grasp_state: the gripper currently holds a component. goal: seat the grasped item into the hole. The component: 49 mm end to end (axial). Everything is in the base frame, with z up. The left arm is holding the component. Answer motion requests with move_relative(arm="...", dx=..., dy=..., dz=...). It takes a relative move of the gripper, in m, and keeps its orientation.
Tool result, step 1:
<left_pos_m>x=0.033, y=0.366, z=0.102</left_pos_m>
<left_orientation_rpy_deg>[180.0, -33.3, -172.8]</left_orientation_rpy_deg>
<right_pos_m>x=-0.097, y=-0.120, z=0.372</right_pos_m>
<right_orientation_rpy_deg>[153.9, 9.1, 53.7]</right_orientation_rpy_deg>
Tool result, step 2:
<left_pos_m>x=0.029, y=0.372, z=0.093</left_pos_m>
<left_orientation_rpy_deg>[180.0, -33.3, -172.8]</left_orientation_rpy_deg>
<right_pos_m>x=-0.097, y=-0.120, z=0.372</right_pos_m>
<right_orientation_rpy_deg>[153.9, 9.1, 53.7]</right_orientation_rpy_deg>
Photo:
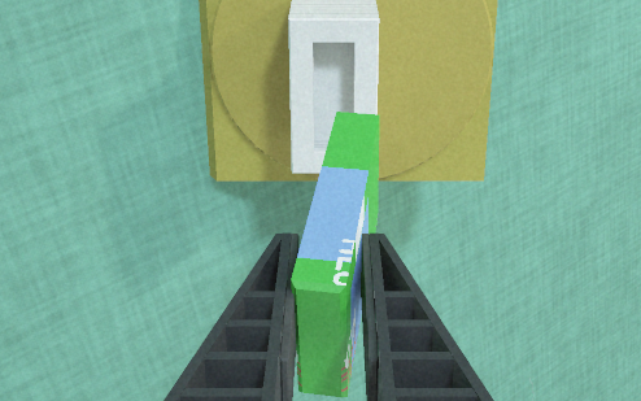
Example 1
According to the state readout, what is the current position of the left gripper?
x=0.029, y=0.372, z=0.093
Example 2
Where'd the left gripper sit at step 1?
x=0.033, y=0.366, z=0.102
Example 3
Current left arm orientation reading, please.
[180.0, -33.3, -172.8]
